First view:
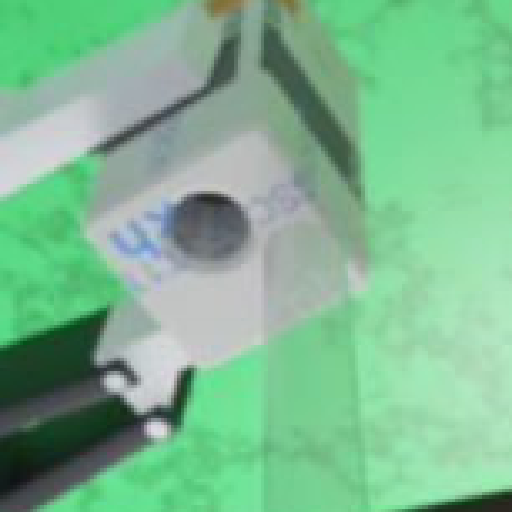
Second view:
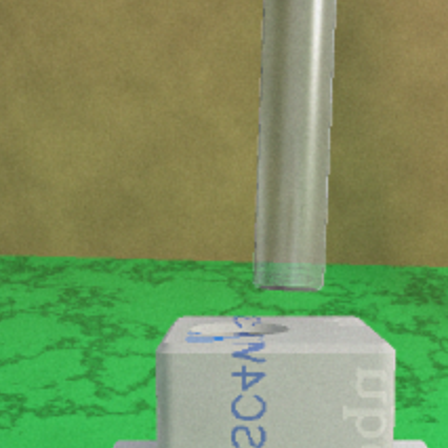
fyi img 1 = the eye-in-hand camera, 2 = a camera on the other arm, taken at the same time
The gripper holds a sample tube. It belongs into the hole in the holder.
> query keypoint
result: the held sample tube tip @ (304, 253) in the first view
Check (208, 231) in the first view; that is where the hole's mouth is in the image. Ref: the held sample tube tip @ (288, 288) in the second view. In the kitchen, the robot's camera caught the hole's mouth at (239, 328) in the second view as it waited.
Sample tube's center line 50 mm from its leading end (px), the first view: (313, 450)
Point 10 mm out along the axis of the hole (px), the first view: (204, 262)
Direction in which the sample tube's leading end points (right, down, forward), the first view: [-0.02, -0.56, 0.83]
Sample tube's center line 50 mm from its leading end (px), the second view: (298, 24)
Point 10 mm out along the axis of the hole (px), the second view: (239, 272)
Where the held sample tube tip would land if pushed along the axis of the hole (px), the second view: (287, 319)
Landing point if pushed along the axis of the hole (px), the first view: (304, 235)

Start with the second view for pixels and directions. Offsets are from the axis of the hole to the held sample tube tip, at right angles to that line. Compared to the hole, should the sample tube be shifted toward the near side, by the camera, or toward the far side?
Toward the near side, 13.9 mm.

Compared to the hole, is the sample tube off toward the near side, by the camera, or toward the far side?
Toward the far side, 13.9 mm.

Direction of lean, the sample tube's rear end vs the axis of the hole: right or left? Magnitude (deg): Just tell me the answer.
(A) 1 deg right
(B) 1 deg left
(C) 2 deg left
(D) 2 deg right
D

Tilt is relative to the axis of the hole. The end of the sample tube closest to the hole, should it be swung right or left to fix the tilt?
It should be swung right.

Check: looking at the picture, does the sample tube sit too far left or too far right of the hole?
Too far right
